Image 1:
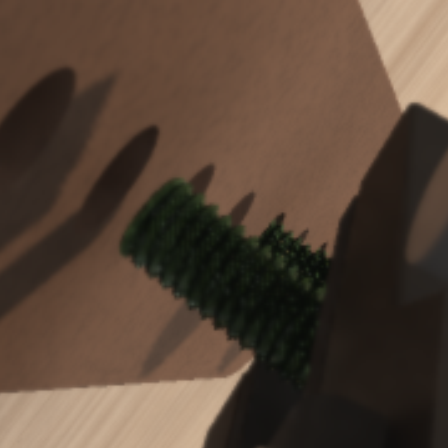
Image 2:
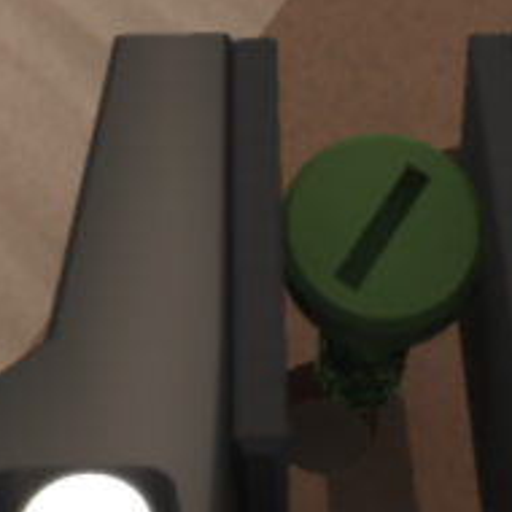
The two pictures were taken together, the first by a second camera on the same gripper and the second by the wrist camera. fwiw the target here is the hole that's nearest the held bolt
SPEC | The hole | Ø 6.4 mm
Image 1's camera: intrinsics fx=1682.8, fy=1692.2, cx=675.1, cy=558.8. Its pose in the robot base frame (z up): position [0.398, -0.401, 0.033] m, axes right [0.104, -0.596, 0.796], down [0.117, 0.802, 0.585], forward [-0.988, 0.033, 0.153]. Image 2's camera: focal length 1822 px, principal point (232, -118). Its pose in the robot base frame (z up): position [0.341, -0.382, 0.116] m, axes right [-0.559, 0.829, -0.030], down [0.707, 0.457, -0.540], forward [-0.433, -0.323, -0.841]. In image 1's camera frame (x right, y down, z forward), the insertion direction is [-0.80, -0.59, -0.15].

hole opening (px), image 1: (117, 181)
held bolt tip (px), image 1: (149, 214)
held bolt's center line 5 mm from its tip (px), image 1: (232, 280)
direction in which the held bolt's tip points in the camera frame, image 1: [-0.78, -0.62, -0.13]
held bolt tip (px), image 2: (358, 369)
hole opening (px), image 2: (321, 416)
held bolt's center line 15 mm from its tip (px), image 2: (373, 283)
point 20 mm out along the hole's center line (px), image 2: (326, 290)
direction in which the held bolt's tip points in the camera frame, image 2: [0.01, 0.51, 0.86]
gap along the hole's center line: 1.4 mm
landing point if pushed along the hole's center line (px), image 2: (358, 376)
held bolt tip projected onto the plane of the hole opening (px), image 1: (124, 196)
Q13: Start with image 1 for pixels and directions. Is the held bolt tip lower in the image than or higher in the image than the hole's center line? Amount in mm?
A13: lower, 0.4 mm
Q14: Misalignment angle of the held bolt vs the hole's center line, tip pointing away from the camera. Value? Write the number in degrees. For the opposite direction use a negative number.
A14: 1
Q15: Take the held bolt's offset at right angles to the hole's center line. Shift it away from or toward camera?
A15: Toward
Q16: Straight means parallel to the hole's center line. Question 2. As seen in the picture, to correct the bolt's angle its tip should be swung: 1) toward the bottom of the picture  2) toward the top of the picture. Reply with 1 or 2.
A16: 1
